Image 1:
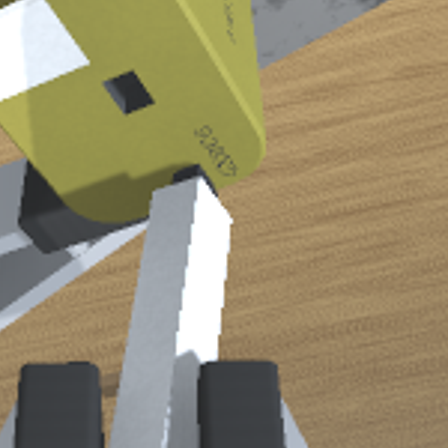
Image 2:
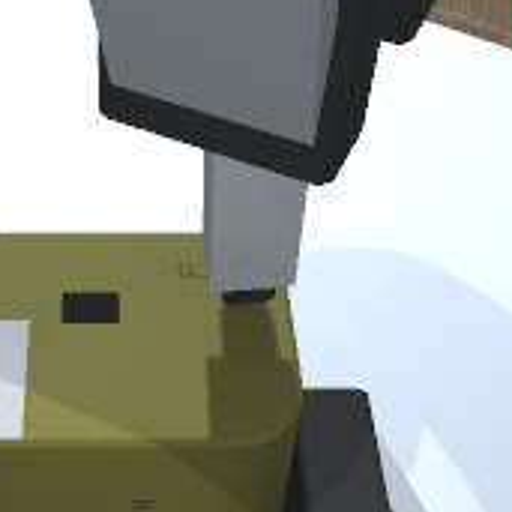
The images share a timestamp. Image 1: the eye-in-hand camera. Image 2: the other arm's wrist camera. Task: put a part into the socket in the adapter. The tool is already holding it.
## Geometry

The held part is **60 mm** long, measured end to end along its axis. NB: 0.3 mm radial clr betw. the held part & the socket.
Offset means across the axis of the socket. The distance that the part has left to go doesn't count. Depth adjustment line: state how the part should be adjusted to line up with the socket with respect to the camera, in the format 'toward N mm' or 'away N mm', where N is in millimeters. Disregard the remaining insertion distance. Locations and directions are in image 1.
toward 13 mm

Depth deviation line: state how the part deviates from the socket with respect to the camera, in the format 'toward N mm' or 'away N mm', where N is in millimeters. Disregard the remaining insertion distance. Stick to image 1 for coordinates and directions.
away 13 mm

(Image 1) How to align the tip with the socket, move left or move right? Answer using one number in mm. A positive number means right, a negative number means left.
-8

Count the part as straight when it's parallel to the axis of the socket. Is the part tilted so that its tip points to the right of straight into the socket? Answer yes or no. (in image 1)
yes

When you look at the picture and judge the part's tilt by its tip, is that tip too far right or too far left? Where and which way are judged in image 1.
The tip is too far right.

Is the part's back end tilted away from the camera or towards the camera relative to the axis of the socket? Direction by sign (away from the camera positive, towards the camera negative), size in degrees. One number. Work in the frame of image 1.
0

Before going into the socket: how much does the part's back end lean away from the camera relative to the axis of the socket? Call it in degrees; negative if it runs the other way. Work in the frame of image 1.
0
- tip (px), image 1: (196, 174)
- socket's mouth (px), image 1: (128, 93)
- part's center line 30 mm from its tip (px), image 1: (169, 368)
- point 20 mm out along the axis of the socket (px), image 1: (128, 216)
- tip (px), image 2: (245, 294)
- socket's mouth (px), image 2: (90, 306)
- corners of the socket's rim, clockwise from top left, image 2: (62, 291), (118, 291), (119, 322), (61, 322)
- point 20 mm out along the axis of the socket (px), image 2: (88, 152)
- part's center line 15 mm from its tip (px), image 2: (252, 196)
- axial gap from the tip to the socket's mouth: 0 mm
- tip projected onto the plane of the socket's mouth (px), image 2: (244, 296)
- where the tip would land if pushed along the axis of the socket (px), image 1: (196, 172)
